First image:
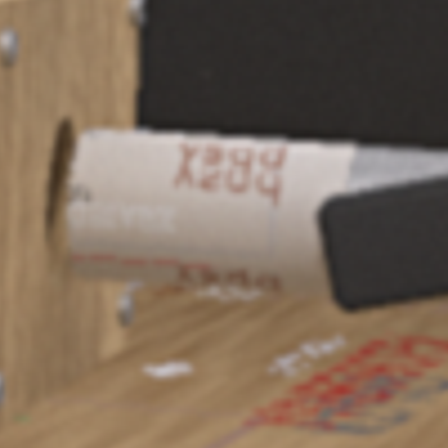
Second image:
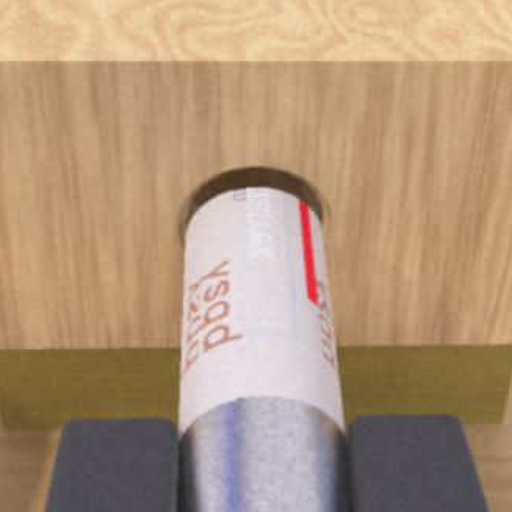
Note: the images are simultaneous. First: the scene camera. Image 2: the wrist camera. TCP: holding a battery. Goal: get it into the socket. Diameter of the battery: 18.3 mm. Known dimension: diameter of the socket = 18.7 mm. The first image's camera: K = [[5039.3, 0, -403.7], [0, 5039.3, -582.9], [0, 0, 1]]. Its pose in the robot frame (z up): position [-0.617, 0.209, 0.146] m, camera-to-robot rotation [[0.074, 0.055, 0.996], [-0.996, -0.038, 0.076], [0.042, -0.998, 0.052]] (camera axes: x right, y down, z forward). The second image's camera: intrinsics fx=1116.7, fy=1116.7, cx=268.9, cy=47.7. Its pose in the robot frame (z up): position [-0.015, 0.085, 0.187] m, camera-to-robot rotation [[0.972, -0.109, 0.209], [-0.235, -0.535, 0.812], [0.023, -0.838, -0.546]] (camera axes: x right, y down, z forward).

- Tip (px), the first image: [80, 203]
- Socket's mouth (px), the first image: [61, 202]
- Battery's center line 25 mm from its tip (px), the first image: [282, 217]
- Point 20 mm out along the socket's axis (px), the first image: [223, 213]
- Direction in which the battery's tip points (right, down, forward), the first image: [-0.96, -0.03, 0.27]
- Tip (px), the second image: [254, 238]
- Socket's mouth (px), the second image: [255, 226]
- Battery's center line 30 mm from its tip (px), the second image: [261, 423]
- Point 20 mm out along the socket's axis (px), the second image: [258, 339]
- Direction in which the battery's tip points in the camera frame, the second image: [-0.04, -0.55, 0.84]
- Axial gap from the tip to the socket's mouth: 2.3 mm
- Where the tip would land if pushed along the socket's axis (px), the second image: [253, 226]
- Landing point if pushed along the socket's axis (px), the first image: [61, 202]
